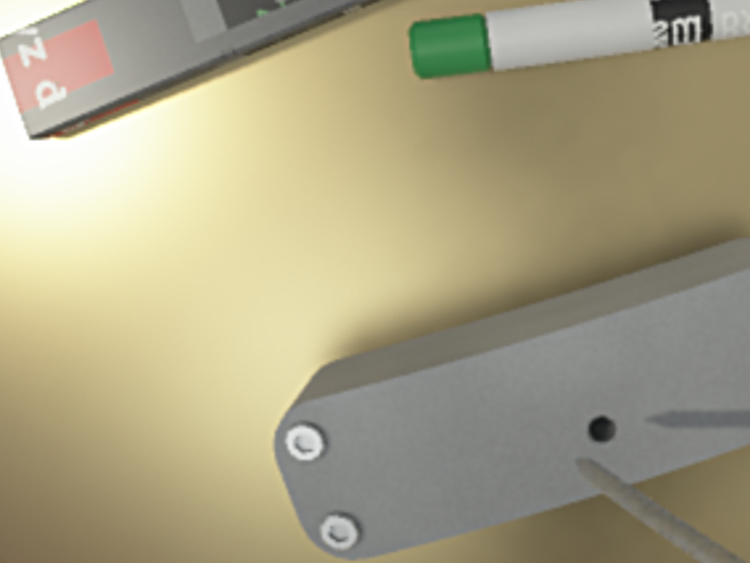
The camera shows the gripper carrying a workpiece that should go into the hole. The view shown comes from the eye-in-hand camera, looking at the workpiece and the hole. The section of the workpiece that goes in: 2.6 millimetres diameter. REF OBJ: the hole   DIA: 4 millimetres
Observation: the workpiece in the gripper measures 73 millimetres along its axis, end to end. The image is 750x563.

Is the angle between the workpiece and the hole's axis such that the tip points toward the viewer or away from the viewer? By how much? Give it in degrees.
5° toward

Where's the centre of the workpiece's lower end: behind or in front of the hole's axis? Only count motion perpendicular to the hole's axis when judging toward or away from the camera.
in front

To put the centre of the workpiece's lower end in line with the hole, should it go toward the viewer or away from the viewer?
away

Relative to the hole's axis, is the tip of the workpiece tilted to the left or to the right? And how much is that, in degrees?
18° left
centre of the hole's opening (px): (602, 430)
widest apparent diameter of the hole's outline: 28 px
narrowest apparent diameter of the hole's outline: 26 px
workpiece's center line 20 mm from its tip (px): (645, 509)
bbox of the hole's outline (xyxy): [588, 417, 616, 443]
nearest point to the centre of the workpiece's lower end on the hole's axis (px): (616, 474)
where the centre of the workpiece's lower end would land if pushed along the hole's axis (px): (567, 417)
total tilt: 19°
